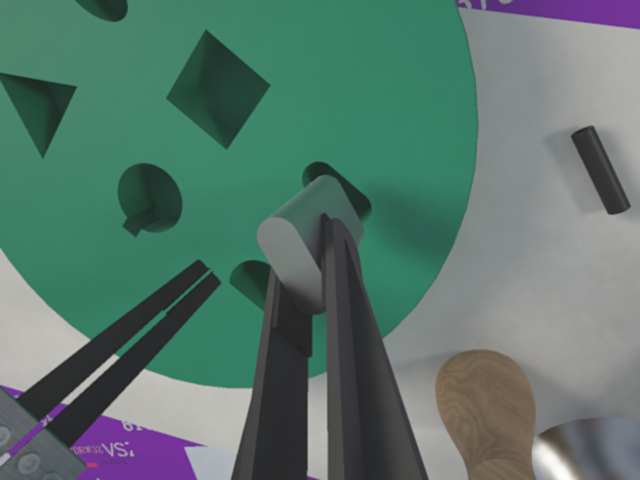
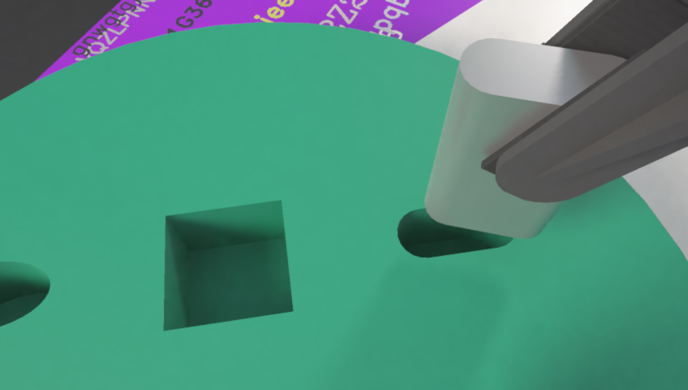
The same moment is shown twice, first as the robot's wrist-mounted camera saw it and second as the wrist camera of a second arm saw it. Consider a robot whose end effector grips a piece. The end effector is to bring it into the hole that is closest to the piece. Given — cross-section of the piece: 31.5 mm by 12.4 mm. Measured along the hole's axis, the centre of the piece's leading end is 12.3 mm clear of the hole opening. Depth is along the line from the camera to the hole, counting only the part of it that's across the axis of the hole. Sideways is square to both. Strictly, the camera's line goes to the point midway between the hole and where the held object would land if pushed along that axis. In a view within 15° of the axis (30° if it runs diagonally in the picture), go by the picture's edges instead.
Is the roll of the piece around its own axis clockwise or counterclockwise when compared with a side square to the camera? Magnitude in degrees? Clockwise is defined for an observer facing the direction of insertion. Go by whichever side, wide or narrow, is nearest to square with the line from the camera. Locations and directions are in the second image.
17° counterclockwise
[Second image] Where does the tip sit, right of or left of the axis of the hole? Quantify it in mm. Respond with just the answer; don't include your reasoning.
4.7 mm right
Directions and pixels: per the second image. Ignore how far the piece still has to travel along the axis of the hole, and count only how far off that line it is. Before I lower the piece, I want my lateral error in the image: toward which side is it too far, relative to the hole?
The right.
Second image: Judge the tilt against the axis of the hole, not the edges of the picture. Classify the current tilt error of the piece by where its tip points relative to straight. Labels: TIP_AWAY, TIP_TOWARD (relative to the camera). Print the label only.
TIP_AWAY
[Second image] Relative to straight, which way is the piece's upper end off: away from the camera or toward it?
Its upper end is off toward the camera.
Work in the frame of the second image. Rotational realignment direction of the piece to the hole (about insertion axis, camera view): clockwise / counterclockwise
counterclockwise
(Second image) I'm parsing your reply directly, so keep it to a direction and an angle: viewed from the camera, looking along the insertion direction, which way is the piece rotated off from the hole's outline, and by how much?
clockwise 21°
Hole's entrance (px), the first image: [336, 194]
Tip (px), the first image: [338, 211]
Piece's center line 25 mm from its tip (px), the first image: [322, 232]
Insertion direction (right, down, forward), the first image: [0.21, -0.32, 0.92]
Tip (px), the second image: [484, 209]
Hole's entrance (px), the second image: [457, 228]
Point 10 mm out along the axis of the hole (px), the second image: [463, 211]
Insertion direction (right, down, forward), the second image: [0.01, 0.50, 0.87]
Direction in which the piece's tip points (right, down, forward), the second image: [0.03, 0.45, 0.89]
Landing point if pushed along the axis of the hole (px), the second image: [474, 230]
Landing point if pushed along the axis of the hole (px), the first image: [343, 204]
